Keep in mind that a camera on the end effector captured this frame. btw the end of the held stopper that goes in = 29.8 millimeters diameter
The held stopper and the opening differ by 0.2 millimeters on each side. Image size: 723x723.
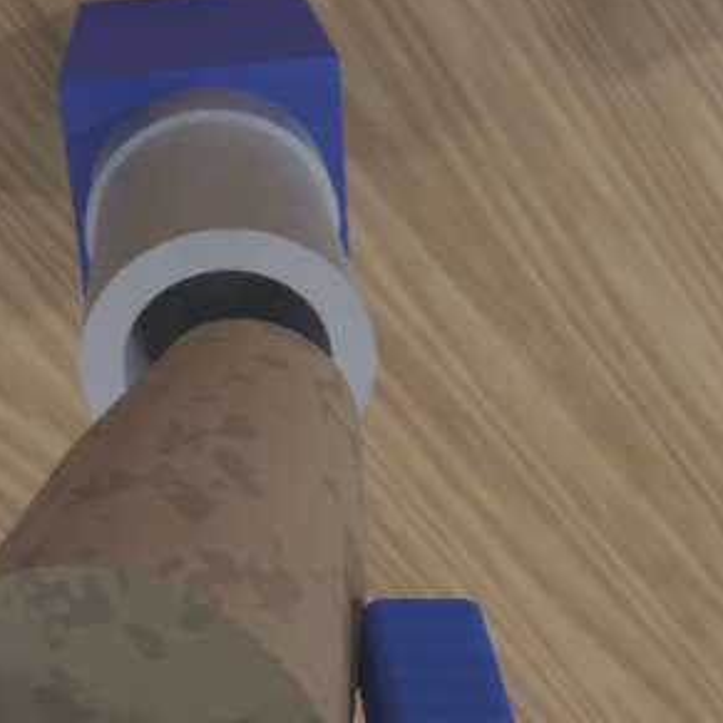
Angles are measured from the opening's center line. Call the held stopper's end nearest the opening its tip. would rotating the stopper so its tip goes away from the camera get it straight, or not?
no

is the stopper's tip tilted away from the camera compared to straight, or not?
yes

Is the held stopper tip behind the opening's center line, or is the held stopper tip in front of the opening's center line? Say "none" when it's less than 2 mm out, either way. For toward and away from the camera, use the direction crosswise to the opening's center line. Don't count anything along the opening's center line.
in front

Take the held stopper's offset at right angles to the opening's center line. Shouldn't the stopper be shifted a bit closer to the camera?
No

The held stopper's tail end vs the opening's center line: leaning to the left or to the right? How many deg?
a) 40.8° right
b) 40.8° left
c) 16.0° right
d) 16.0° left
d

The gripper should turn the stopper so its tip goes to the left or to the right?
So the tip goes to the left.

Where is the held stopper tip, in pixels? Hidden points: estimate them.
(252, 416)

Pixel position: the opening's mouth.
(227, 365)

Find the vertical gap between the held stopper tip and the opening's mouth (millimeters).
36.6 mm
